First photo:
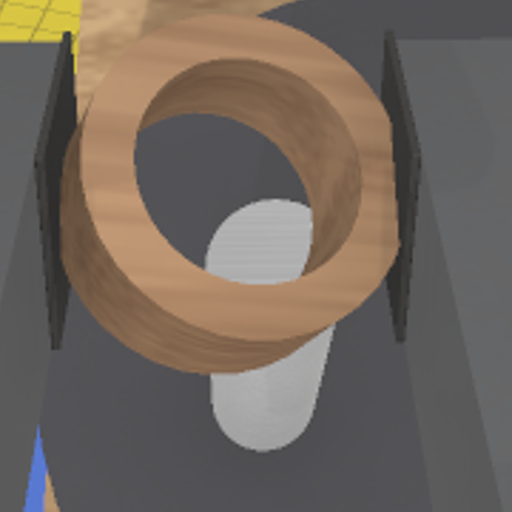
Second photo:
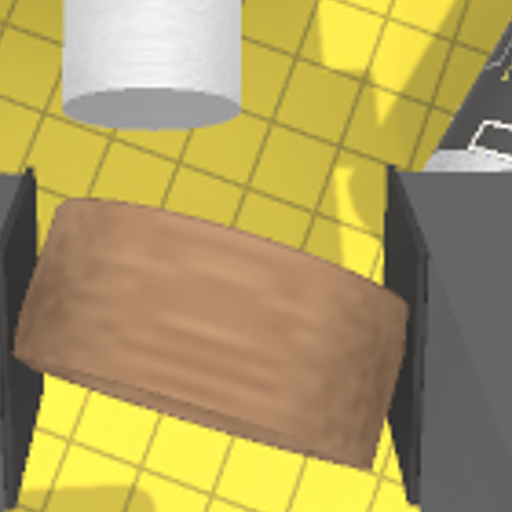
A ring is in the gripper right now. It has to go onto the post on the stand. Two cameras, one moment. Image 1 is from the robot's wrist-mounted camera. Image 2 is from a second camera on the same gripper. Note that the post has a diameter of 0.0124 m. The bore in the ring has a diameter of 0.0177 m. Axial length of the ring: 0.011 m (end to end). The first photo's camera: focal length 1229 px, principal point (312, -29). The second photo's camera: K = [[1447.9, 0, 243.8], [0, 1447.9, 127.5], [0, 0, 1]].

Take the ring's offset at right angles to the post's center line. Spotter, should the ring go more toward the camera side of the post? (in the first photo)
Yes
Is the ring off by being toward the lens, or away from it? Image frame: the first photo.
Away from the lens, 0.7 mm.
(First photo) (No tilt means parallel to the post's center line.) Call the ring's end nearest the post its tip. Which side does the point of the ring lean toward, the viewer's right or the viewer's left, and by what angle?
The viewer's left, 17°
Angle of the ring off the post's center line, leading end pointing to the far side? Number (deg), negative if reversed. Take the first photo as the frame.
1
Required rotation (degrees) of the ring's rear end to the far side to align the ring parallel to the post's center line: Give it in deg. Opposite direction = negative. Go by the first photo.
1
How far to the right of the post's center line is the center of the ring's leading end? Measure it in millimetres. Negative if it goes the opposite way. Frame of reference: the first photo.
-5.7
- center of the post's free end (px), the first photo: (276, 266)
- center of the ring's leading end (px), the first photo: (209, 214)
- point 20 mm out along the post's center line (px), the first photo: (285, 178)
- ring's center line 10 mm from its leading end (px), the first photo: (248, 169)
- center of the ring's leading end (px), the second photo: (235, 261)
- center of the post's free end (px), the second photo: (152, 110)
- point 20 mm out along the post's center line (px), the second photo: (150, 404)
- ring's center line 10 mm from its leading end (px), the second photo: (191, 403)
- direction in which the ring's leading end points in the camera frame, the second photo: [0.29, -0.93, 0.24]
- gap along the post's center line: 10.4 mm
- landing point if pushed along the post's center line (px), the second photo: (233, 113)
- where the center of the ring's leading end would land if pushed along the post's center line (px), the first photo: (211, 257)
